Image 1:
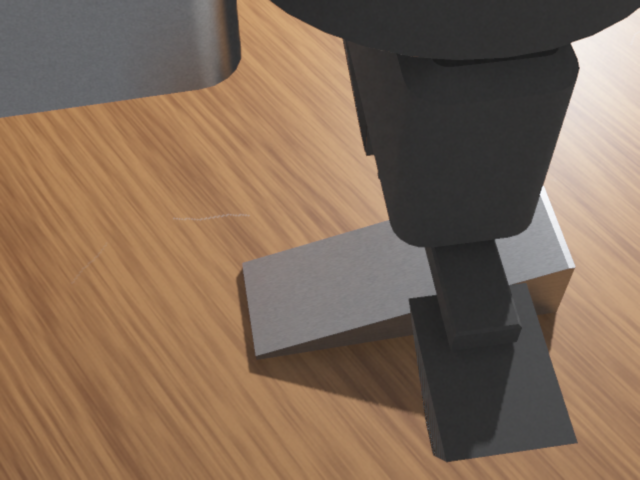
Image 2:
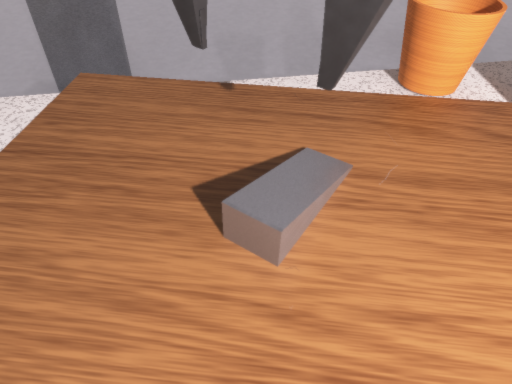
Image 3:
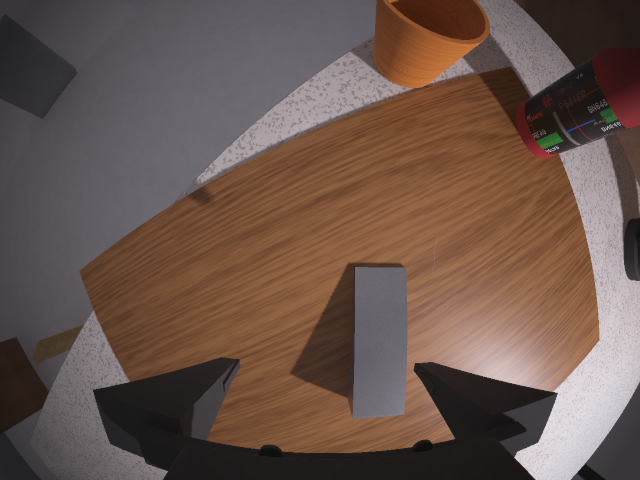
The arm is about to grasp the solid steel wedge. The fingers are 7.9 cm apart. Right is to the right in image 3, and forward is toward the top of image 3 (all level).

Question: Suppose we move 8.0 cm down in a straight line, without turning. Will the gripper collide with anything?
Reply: Yes.
